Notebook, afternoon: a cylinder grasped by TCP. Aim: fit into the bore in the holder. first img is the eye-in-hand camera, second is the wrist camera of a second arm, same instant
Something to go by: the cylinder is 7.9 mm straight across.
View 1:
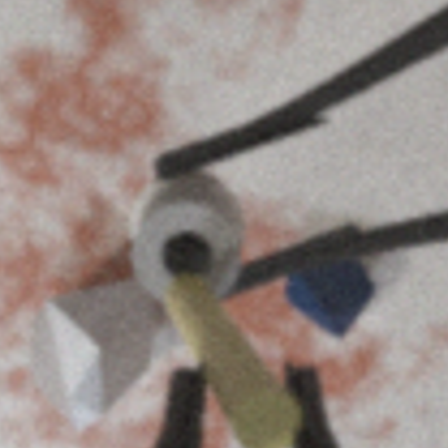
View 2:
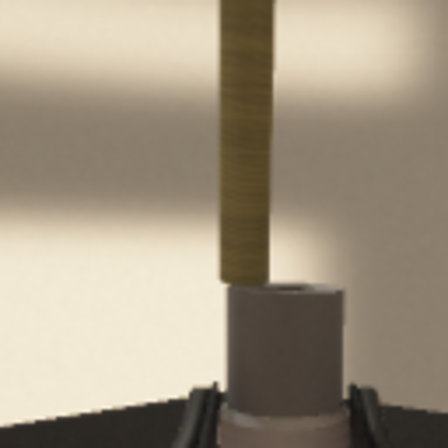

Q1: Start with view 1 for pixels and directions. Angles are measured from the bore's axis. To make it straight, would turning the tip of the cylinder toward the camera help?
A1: Yes
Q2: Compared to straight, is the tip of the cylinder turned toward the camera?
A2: No
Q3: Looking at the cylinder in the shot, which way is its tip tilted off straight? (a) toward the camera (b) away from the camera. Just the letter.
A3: b
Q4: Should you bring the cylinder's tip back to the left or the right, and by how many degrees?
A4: The right, 8.2°
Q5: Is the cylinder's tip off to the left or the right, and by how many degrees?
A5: The left, 8.2°
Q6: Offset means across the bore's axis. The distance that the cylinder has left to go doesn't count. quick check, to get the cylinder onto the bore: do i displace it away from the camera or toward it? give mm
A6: toward the camera, 7 mm
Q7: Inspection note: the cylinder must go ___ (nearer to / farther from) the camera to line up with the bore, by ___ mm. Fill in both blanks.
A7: Nearer to, 7 mm
